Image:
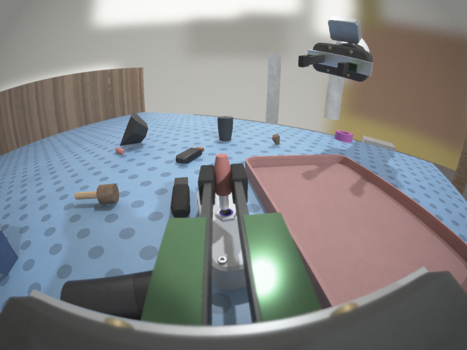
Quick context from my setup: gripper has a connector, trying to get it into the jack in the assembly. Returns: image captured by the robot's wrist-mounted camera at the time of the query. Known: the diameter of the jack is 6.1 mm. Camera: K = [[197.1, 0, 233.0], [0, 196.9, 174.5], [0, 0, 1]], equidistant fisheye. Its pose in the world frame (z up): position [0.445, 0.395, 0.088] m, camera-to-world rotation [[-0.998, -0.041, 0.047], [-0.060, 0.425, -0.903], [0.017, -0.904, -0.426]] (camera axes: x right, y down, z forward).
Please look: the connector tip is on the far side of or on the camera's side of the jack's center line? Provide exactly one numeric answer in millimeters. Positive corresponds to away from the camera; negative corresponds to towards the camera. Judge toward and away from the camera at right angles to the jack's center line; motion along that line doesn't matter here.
+1
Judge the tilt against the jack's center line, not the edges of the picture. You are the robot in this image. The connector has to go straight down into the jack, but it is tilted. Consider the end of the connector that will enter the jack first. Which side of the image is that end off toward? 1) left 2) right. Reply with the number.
2
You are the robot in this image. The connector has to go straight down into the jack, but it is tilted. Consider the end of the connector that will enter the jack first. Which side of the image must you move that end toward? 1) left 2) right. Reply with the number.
1
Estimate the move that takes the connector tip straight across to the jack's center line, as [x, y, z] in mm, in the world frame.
[-1.3, 1.1, 0.0]
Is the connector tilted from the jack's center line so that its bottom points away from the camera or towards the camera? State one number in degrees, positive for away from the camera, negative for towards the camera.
0
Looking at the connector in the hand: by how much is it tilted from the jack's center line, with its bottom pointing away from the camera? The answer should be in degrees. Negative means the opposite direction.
0
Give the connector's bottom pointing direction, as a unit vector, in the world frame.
[-0.04, -0.01, -1.00]
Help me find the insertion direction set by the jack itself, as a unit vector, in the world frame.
[0.00, 0.00, -1.00]
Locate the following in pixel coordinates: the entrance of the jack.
[226, 212]
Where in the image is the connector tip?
[224, 208]
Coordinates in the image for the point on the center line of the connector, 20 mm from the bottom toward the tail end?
[222, 177]
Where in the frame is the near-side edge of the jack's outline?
[226, 215]
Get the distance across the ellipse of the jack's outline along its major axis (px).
10
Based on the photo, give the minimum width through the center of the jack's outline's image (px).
6
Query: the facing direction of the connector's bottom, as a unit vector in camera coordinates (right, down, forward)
[0.02, 0.90, 0.43]
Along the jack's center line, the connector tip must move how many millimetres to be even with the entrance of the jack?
2 mm
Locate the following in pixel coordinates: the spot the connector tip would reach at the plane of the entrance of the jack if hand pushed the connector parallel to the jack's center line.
[224, 210]
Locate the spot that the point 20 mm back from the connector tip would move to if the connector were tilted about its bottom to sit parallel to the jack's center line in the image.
[224, 177]
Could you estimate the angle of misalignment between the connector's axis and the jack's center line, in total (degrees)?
2
